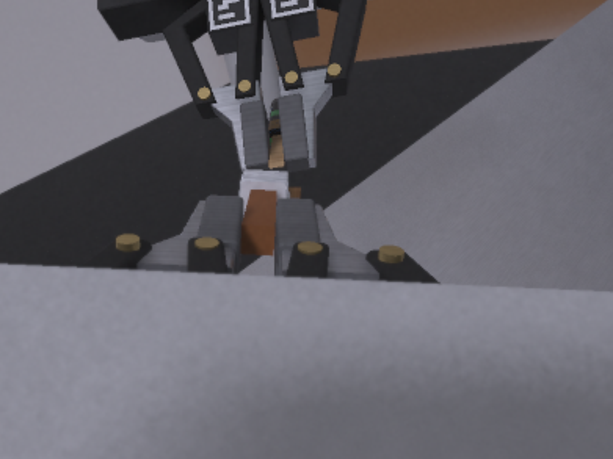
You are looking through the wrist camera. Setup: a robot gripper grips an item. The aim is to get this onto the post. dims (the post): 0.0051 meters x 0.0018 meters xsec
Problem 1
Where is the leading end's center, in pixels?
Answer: (265, 187)
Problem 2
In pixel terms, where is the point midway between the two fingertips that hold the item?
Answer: (259, 220)
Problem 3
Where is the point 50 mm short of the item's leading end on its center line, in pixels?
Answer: (259, 224)
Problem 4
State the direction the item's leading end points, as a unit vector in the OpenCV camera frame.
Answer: [0.09, -0.30, 0.95]
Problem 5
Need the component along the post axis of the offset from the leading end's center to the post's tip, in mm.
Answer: 21.4 mm
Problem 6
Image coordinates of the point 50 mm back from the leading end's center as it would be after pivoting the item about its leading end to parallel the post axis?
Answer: (254, 260)
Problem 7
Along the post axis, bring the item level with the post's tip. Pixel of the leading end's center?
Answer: (268, 165)
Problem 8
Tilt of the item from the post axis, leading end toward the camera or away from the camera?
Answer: Away
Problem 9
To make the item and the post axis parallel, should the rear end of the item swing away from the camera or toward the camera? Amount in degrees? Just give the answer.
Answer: Away, 10.9°
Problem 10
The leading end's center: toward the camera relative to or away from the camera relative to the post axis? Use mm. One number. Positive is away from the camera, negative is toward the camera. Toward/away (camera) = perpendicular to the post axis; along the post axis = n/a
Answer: 0.4
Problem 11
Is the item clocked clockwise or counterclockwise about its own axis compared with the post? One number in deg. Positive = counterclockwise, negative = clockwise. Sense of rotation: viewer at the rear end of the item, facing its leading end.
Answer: -12.0
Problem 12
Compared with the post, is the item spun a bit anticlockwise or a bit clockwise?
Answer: clockwise
